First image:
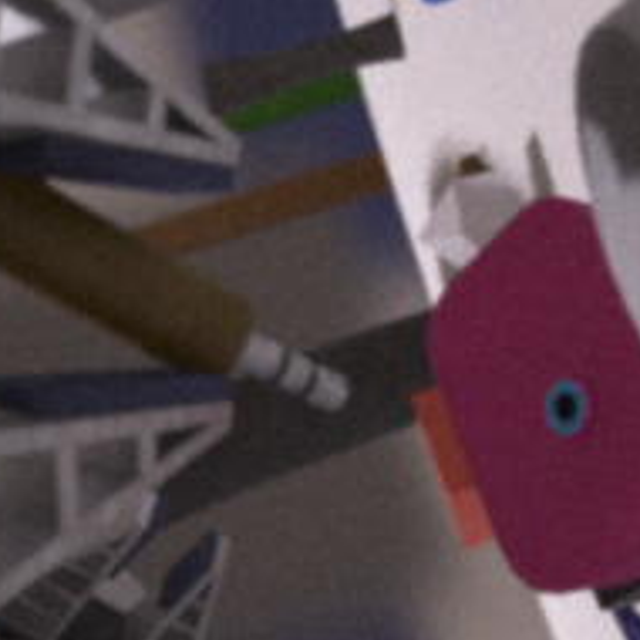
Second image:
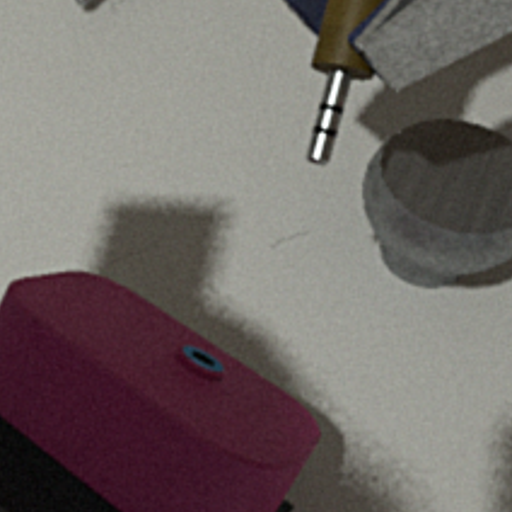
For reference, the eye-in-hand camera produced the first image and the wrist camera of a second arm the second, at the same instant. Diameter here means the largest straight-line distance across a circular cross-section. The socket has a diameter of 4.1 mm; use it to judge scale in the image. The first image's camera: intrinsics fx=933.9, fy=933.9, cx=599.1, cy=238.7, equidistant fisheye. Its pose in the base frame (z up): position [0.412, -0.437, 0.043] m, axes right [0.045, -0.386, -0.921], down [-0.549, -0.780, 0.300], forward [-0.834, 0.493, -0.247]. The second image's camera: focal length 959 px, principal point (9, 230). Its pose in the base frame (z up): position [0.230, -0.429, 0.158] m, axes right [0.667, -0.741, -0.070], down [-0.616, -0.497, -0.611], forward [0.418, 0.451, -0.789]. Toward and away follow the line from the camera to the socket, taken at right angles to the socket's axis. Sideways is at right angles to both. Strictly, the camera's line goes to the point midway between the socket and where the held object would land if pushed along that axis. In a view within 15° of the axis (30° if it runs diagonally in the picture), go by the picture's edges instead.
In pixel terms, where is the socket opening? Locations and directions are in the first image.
(565, 407)
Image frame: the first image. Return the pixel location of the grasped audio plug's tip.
(340, 396)
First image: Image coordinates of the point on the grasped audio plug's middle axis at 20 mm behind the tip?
(174, 313)
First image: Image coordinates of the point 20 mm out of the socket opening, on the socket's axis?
(446, 402)
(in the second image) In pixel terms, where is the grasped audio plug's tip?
(316, 163)
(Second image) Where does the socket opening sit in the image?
(203, 358)
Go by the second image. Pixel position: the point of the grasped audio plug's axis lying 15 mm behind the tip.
(343, 65)
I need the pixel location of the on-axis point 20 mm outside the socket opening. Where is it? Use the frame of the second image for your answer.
(263, 249)
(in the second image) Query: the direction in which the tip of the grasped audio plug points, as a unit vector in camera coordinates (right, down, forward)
[-0.26, 0.97, 0.02]
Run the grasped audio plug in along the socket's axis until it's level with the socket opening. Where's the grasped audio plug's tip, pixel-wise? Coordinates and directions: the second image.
(206, 359)
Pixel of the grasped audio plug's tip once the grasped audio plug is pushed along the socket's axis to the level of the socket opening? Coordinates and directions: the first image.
(570, 407)
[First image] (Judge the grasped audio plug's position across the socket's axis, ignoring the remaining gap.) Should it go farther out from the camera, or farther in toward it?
Farther out from the camera, 1 mm.
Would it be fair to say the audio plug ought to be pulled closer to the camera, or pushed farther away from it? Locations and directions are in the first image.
pushed
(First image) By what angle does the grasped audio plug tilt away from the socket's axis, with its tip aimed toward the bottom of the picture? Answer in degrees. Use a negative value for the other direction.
19
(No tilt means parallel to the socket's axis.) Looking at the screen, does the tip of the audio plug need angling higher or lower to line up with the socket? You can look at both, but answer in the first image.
Higher
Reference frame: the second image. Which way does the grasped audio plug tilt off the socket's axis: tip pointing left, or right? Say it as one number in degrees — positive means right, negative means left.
14
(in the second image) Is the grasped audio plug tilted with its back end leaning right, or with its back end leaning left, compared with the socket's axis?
left
